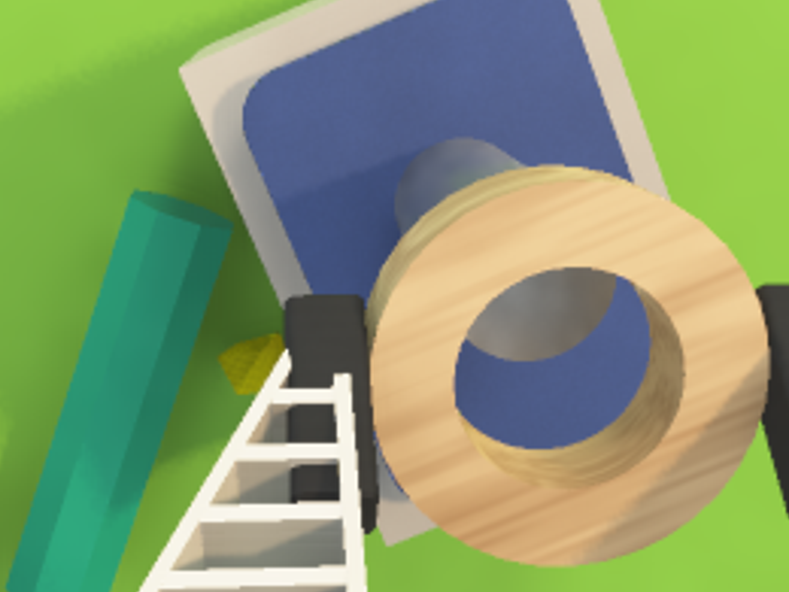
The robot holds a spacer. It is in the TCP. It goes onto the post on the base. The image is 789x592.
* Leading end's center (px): [544, 349]
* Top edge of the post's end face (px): [532, 187]
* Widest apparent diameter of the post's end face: 180 px
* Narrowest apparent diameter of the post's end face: 170 px
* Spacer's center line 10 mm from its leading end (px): [564, 373]
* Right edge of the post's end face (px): [616, 275]
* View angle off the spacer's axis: 20 degrees
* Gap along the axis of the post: 9 mm
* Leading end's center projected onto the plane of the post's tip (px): [528, 329]
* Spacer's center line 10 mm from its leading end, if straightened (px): [564, 373]

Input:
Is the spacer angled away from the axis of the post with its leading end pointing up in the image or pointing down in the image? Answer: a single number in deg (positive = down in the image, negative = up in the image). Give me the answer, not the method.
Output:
0

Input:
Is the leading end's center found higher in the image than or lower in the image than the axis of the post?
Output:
Lower

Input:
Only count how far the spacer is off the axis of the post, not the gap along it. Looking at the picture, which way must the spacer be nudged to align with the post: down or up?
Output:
Up

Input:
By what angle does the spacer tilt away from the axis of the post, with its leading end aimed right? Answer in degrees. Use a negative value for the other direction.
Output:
0
